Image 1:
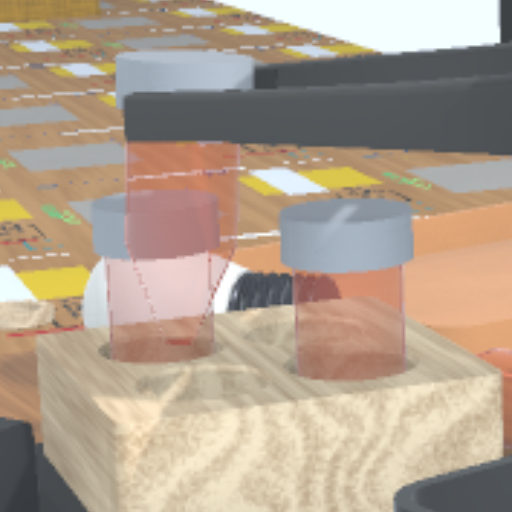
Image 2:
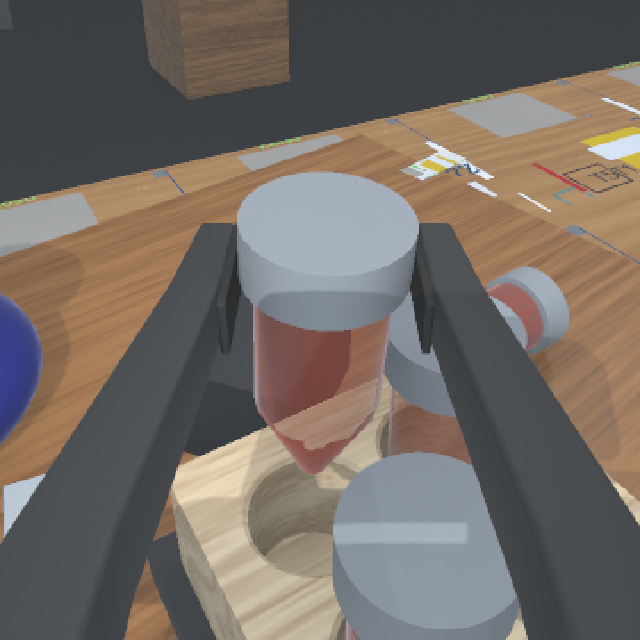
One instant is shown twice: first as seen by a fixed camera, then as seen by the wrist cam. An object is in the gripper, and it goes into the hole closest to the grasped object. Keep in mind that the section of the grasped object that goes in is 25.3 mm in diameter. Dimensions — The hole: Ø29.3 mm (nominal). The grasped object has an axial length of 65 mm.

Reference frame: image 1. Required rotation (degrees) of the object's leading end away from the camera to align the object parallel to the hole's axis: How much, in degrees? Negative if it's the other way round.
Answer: 1
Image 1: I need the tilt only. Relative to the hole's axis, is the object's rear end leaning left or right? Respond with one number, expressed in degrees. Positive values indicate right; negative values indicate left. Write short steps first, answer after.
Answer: Leading end at (179, 342)
50 mm back along its center line: (183, 123)
If it were straight, that would be at (166, 124)
The difference has a component of 17.1 px right
At about 4.52 px/mm, that's 17.1 / 4.52 = 3.8 mm
Its rear end leans asin(3.8 / 50) = 4° that way, so its leading end points left
Answer: 4
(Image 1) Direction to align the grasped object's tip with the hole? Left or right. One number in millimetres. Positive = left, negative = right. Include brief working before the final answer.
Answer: Leading end at (179, 342), hole at (203, 381)
Gap along the axis ≈ 9.4 mm
Pushed straight in, it lands at (181, 381)
Its miss has a component of 21.8 px left
Scale that way ≈ 4.4 px/mm
Offset = 21.8 / 4.4 = 5.0 mm
Answer: -5.0
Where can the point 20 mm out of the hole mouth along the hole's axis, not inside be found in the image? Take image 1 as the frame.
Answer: (198, 296)
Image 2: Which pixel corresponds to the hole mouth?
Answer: (313, 509)
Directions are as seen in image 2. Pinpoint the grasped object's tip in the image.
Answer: (312, 461)
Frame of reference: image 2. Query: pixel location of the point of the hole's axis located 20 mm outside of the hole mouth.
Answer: (313, 446)
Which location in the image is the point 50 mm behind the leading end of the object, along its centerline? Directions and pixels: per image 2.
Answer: (323, 286)
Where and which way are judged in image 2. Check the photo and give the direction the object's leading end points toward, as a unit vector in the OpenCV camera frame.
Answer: [-0.05, 0.83, 0.56]
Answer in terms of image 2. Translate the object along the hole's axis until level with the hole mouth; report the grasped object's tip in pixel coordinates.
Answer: (312, 490)
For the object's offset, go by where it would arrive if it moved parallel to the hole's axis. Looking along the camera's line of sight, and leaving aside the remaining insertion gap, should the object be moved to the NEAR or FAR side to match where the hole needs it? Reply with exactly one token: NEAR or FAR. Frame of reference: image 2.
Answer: NEAR
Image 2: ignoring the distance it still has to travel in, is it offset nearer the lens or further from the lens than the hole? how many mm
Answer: further from the lens, 5.1 mm
